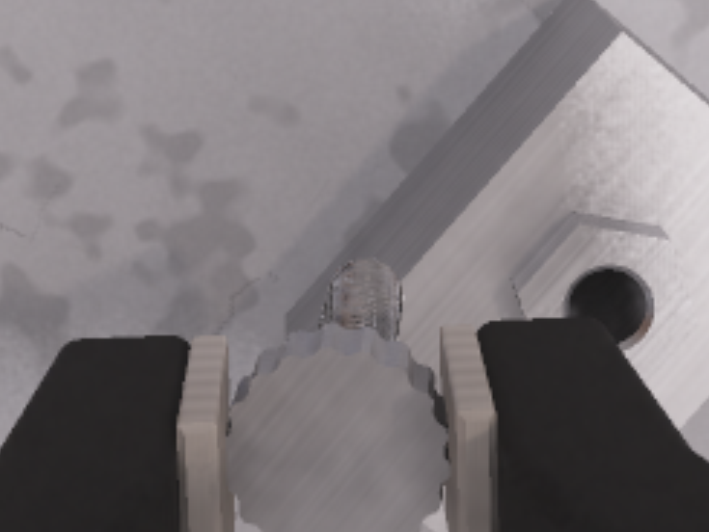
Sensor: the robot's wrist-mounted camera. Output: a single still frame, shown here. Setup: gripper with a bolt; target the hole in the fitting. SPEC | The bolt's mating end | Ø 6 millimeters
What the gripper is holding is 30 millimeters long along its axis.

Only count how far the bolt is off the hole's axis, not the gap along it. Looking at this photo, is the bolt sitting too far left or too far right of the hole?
It's sitting too far left.
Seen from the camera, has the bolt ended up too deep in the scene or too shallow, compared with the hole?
Too shallow
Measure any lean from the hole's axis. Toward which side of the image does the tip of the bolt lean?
Right
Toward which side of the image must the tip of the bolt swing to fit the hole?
Left
